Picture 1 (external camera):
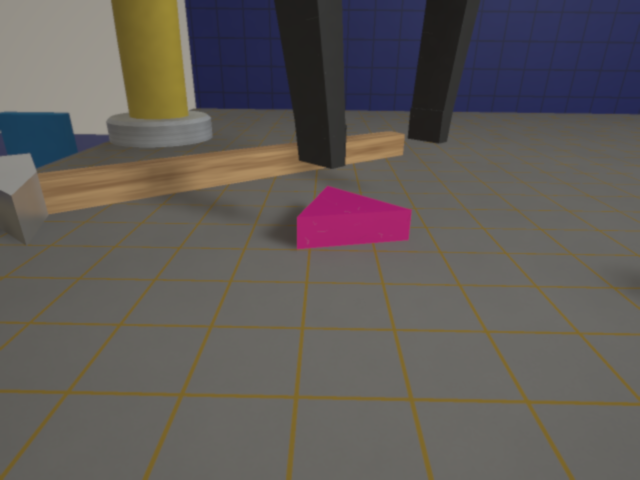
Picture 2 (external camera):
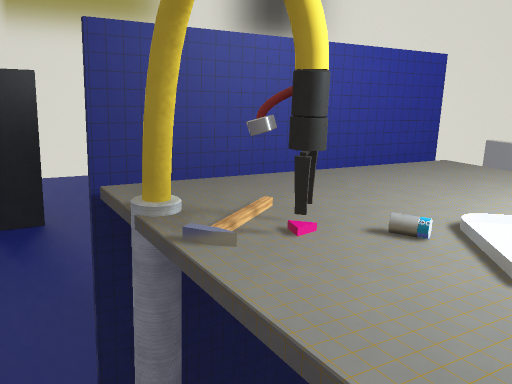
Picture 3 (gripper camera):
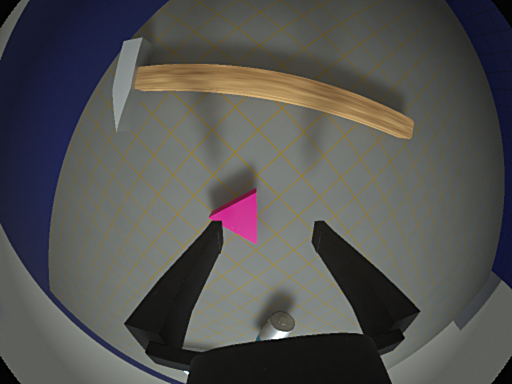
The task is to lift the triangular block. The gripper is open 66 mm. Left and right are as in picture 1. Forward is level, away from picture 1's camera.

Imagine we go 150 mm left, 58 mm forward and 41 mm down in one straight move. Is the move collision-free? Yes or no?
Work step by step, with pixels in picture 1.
Path of the gripper's tip: (381, 150) to (115, 195)
Height above the table: 33 mm to -8 mm
After 99 mm, a finger hits the hammer at (255, 154).
Answer: No
